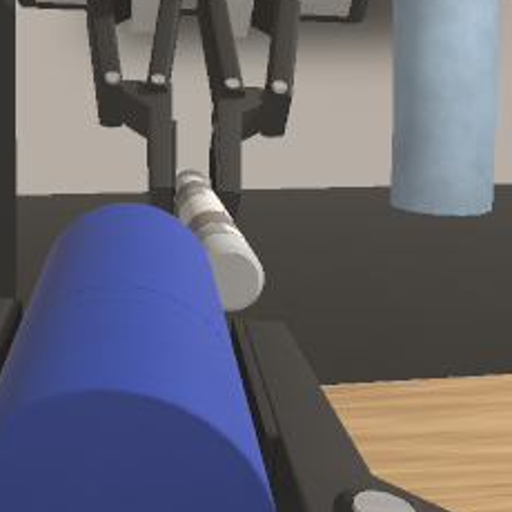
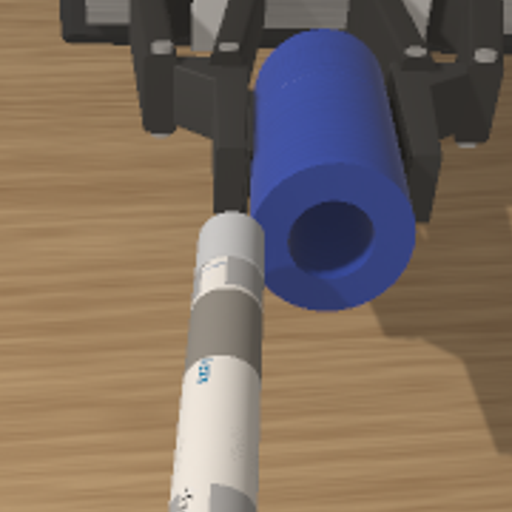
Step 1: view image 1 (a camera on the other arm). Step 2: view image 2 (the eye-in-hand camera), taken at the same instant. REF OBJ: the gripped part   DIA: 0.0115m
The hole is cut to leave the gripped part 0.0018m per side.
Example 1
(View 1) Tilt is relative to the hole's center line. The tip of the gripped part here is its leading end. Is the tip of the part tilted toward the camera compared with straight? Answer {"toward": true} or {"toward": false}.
{"toward": true}

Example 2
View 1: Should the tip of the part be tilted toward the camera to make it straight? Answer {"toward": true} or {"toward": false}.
{"toward": false}

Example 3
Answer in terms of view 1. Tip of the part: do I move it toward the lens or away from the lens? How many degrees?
Away from the lens, 4.7°

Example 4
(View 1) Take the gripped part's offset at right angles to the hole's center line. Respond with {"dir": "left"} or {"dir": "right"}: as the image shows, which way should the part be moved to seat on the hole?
{"dir": "left"}
